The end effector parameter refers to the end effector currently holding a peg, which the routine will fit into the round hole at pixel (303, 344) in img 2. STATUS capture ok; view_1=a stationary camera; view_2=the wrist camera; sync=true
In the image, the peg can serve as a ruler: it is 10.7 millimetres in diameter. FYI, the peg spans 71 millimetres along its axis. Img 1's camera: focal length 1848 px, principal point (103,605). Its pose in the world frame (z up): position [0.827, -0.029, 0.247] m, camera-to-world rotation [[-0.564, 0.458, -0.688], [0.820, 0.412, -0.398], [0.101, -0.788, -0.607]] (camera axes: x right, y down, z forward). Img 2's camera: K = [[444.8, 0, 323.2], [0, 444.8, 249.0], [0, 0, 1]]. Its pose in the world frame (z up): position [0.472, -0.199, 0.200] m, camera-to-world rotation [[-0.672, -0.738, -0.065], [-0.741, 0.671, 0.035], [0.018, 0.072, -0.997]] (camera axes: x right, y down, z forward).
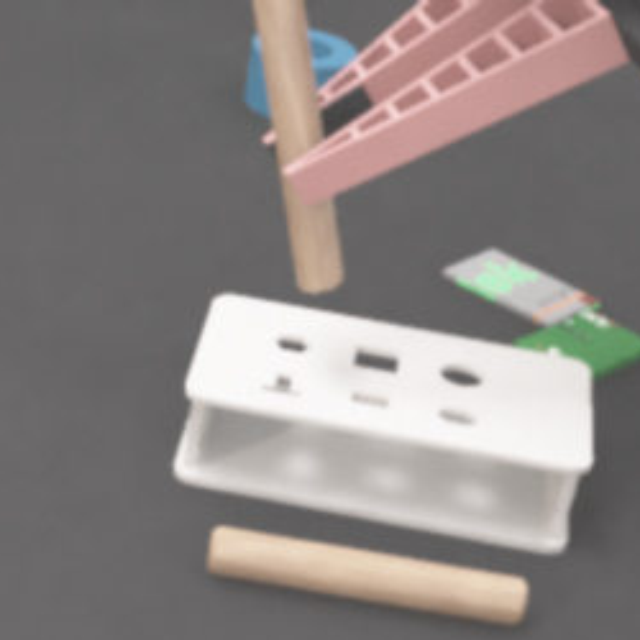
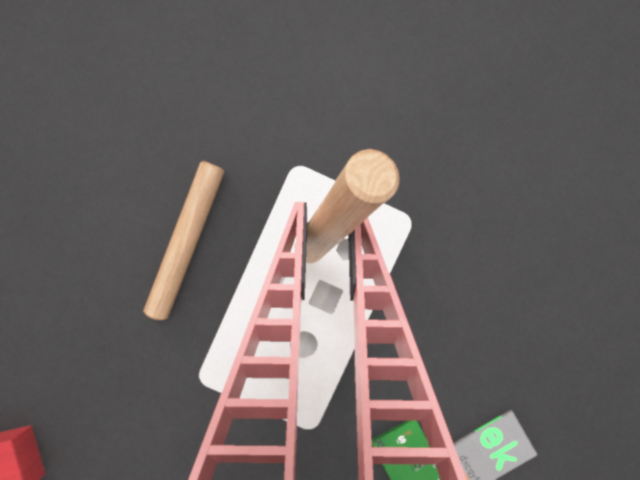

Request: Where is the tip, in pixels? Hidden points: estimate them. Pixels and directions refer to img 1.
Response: (321,285)
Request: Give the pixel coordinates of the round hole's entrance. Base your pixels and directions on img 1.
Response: (461,375)
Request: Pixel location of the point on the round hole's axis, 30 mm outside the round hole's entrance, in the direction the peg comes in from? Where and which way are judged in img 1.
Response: (489,265)
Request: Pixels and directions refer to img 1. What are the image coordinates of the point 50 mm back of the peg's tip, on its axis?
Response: (289,74)
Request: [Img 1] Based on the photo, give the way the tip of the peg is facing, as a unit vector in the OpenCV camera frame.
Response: [0.20, 0.84, 0.50]
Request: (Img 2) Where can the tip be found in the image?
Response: (309,248)
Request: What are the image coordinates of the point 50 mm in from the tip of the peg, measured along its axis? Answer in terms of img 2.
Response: (346,206)
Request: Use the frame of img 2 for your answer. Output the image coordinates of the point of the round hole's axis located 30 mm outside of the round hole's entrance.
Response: (301,370)
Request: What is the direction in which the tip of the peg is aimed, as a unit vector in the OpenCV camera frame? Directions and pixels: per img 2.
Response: [-0.20, 0.19, 0.96]
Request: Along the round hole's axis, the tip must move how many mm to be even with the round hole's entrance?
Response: 24 mm
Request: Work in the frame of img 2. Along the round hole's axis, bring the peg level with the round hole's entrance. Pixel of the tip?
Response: (310,244)
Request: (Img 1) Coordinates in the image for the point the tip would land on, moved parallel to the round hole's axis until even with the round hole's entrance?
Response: (304,375)
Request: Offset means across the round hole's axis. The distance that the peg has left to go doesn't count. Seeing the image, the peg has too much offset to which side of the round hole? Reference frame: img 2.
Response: The right
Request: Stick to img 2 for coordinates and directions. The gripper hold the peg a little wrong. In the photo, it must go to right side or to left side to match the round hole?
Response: Left side
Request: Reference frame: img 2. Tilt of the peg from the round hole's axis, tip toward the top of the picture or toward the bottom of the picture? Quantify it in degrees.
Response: Down, 15°
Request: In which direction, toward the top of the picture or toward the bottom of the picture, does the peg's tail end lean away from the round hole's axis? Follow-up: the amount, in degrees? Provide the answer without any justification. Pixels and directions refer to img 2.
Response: Up, 15°
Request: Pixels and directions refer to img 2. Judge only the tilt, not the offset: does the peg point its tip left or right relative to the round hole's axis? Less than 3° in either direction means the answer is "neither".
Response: Left
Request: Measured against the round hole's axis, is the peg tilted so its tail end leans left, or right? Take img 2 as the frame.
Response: Right
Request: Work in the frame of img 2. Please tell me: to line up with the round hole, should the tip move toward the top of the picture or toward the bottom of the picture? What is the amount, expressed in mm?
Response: Down, 40 mm
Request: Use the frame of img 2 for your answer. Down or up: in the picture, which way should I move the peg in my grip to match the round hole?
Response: down
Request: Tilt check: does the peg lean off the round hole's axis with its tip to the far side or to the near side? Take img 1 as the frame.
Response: Near side
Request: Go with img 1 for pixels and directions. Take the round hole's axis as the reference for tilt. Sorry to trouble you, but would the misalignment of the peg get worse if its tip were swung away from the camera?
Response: No
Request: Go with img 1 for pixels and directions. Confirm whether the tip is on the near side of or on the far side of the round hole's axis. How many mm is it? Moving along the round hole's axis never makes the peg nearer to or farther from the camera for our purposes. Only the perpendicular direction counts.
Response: Near side, 16 mm
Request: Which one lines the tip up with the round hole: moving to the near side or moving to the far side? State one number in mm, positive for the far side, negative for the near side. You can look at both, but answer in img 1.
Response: 16
